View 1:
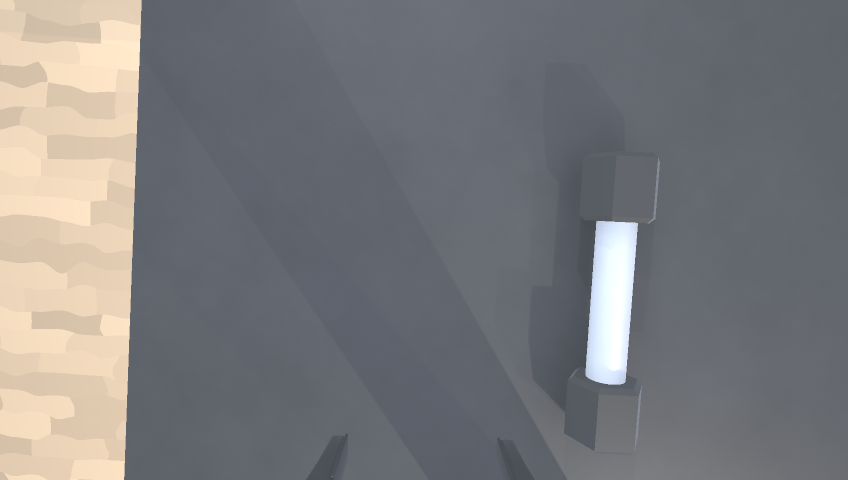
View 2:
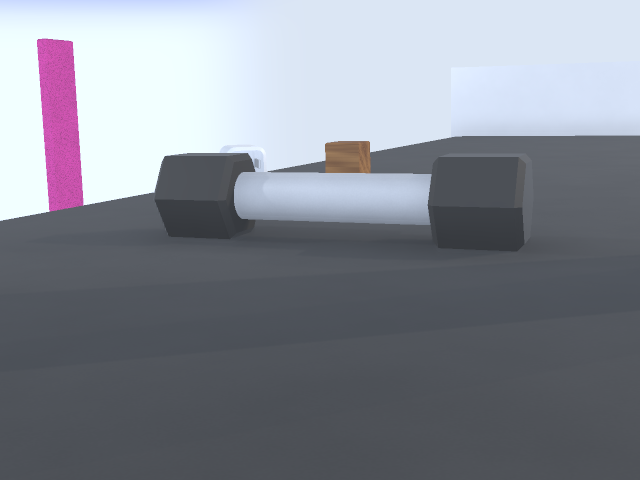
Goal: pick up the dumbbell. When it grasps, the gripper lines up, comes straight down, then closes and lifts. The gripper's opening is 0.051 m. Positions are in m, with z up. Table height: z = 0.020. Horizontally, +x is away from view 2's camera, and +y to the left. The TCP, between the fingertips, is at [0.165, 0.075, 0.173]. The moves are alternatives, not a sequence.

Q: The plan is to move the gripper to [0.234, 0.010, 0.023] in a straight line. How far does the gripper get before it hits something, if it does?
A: About 0.143 m

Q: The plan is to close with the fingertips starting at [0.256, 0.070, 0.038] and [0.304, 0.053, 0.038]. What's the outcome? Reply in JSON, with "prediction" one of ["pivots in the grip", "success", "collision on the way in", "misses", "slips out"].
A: {"prediction": "success"}

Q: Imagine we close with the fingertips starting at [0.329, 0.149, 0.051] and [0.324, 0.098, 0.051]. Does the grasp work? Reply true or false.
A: false

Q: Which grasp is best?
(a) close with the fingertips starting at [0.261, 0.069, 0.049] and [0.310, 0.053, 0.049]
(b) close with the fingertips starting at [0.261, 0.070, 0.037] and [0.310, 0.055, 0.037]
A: (b)

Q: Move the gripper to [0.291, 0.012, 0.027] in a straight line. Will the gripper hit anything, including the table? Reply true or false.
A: true
